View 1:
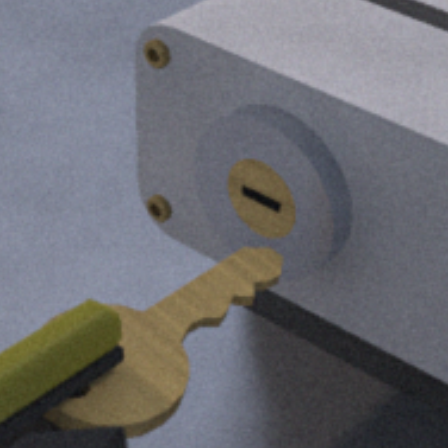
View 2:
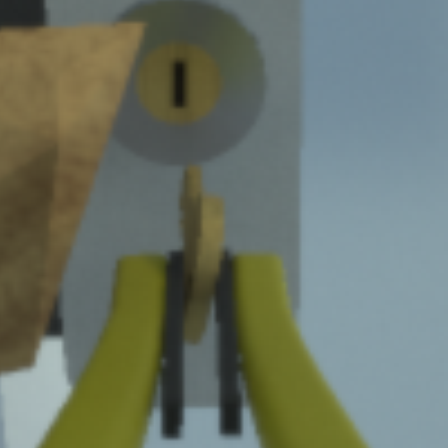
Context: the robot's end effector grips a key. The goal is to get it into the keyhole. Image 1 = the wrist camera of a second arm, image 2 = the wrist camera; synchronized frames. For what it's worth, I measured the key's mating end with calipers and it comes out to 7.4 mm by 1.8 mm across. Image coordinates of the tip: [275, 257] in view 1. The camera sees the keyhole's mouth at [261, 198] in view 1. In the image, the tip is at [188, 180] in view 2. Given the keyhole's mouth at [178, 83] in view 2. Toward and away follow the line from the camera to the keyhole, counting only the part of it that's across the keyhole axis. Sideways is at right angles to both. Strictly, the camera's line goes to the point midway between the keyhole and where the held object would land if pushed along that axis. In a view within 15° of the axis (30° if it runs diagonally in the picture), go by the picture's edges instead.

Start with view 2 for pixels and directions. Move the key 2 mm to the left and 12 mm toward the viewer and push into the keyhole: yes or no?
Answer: No. Swing the key's back end 2° to the left, pivoting on its tip. Roll it 12° anticlockwise, as seen from its back end. Then make that move, and slide it straight in.
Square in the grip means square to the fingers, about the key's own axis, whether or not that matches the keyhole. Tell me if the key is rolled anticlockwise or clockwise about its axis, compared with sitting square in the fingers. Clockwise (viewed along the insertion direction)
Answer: clockwise
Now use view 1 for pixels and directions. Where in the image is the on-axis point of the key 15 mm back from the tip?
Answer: [203, 305]
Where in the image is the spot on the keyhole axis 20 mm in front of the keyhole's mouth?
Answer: [168, 259]
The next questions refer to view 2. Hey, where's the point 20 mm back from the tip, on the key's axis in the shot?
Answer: [193, 232]
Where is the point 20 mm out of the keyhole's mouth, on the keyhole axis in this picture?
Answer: [177, 123]
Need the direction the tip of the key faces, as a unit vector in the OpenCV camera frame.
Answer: [-0.03, -0.29, 0.96]
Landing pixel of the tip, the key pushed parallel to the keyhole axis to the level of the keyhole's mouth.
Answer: [188, 156]
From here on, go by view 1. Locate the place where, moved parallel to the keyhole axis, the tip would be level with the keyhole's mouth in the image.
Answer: [324, 222]
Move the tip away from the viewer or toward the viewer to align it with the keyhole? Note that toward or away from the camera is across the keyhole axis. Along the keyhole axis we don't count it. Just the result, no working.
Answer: away
